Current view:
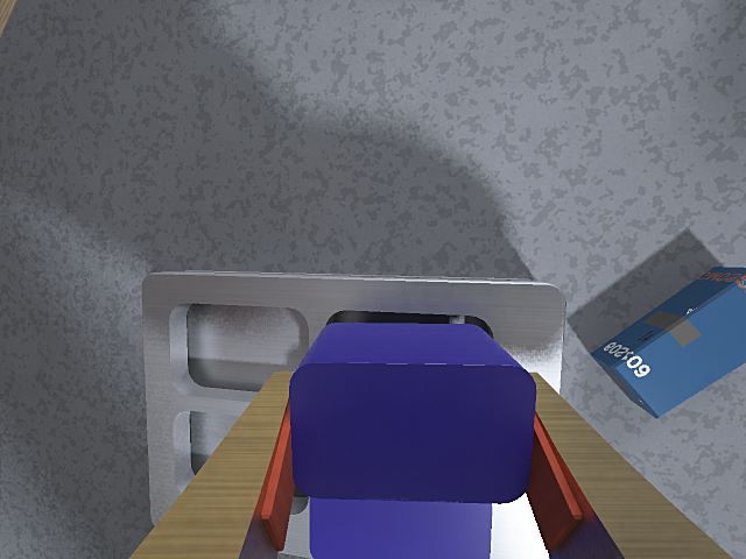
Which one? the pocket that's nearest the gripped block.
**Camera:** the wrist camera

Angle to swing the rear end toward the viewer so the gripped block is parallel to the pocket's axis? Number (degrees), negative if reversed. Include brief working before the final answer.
If it were straight, the gripped block would be seen about 20° from end-on
It's seen about 23° from end-on
Its rear end leans 23 - 20 = 3° away from the viewer, so its leading end points toward the viewer
Answer: +3
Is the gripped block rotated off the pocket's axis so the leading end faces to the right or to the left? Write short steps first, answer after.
Leading end at (402, 373)
20 mm back along its center line: (408, 419)
If it were straight, that would be at (391, 411)
The difference has a component of 17.9 px to the right
At about 5.71 px/mm, that's 17.9 / 5.71 = 3.1 mm
Its rear end leans asin(3.1 / 20) = 9° that way, so its leading end points to the left
Answer: Left
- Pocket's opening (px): (404, 366)
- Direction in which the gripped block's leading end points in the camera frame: [0.04, -0.15, 0.99]
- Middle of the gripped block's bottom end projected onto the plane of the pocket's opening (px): (404, 365)
